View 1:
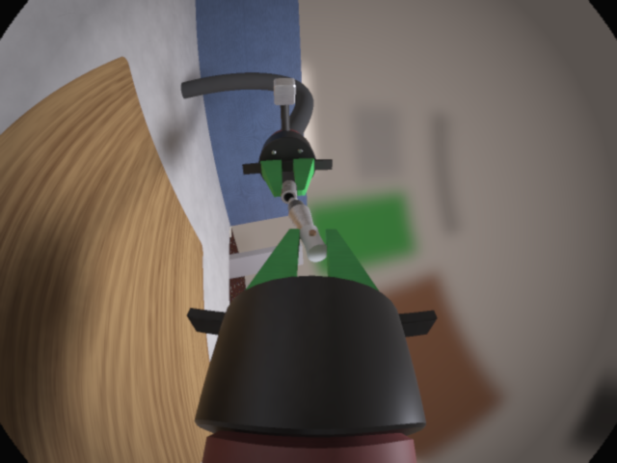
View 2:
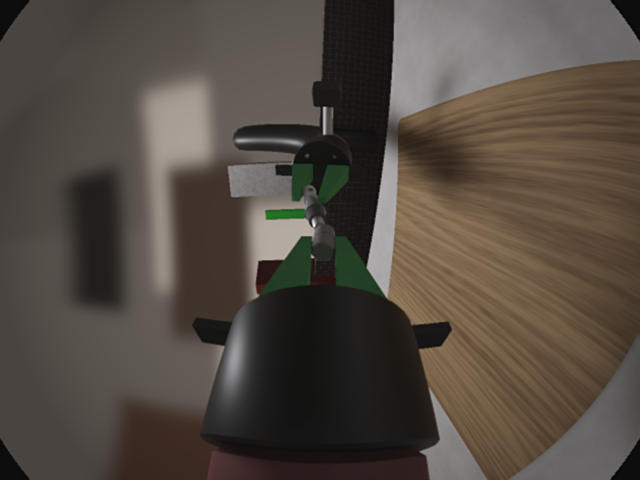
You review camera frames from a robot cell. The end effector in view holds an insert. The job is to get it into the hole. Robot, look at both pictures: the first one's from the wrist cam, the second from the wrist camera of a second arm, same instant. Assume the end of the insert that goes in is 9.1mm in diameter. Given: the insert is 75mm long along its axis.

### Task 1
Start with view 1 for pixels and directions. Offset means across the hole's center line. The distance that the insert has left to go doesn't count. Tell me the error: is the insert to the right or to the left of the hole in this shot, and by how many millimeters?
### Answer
To the right, 4 millimeters
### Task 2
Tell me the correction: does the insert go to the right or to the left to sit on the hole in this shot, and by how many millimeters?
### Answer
To the left, 4 millimeters
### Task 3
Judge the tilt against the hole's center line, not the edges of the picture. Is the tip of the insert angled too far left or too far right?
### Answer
Too far left
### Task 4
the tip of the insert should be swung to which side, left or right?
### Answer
right
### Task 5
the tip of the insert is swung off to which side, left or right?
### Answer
left
